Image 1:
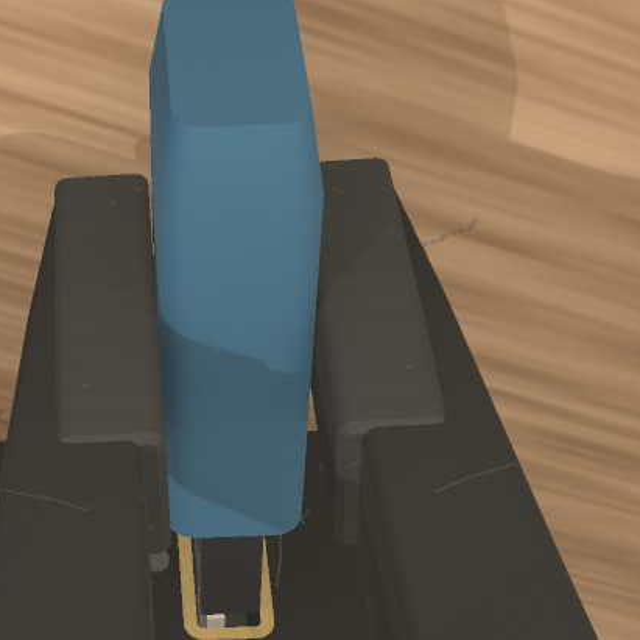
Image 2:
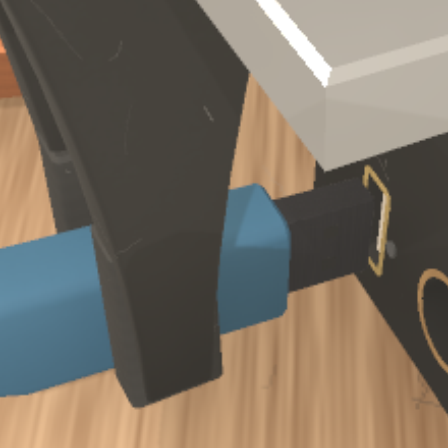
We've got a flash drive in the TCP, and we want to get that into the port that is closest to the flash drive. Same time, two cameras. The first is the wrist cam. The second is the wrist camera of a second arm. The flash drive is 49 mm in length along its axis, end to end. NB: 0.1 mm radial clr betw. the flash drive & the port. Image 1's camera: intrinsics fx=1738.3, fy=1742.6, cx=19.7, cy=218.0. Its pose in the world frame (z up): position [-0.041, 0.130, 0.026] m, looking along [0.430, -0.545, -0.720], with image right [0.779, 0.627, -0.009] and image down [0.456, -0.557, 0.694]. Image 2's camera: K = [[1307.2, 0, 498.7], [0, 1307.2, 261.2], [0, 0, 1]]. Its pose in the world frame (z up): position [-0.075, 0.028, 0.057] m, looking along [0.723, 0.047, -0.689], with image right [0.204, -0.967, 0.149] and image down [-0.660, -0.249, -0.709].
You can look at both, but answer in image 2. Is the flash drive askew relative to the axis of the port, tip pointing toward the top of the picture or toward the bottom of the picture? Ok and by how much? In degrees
0°

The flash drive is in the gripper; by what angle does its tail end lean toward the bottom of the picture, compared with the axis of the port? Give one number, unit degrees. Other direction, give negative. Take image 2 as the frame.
0

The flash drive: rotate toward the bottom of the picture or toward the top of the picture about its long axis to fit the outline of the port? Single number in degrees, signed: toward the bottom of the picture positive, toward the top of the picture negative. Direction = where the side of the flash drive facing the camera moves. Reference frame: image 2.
0
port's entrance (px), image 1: (223, 559)
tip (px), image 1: (224, 549)
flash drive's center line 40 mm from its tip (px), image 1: (232, 164)
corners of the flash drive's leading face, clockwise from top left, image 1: (190, 487), (247, 485), (260, 615), (200, 616)
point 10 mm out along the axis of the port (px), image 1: (225, 480)
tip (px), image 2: (363, 223)
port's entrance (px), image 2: (373, 221)
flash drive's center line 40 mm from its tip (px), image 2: (34, 317)
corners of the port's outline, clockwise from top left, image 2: (368, 171), (386, 196), (377, 269), (361, 244)
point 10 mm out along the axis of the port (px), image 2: (298, 242)
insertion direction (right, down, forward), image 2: [0.85, -0.26, 0.45]
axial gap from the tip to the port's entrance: 1.3 mm
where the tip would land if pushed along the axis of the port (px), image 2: (373, 221)
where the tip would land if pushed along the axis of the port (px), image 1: (224, 558)

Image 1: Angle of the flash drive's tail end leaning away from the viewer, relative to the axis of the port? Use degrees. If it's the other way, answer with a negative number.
0
